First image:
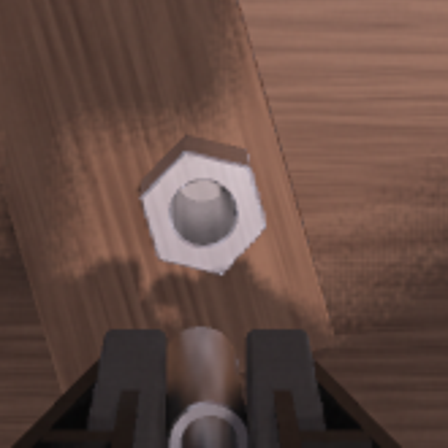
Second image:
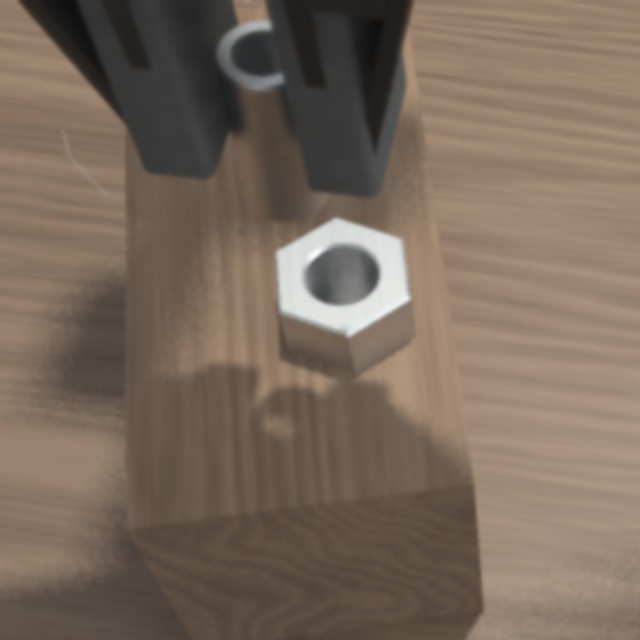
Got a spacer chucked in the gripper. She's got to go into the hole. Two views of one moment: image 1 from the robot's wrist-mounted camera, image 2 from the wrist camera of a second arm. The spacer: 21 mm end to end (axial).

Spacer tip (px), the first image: (200, 363)
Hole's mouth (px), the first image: (203, 213)
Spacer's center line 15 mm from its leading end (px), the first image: (206, 420)
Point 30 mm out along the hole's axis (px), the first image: (205, 292)
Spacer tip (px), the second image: (286, 189)
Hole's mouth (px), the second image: (341, 273)
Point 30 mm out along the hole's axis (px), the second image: (310, 117)
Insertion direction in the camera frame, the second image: [-0.05, 0.49, 0.87]
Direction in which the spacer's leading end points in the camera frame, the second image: [-0.09, 0.49, 0.86]
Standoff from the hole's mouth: 29 mm
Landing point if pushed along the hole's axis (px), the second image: (320, 332)
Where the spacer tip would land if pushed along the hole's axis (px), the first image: (198, 277)
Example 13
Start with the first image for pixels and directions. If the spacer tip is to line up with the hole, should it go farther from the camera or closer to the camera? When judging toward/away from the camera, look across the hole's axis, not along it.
Closer
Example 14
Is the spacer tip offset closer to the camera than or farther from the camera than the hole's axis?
Farther
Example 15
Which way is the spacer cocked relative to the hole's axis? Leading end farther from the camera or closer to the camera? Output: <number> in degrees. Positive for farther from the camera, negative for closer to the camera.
1
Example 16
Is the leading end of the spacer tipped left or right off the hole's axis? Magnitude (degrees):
3 degrees left
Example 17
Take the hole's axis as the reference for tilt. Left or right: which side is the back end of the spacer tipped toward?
Right
